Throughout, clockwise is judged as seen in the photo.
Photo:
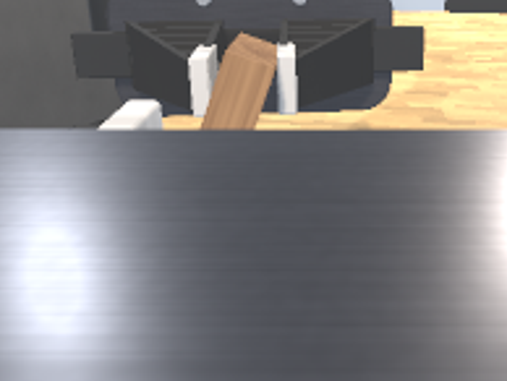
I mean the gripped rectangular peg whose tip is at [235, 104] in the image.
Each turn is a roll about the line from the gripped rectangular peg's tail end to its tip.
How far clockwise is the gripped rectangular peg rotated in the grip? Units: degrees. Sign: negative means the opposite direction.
21
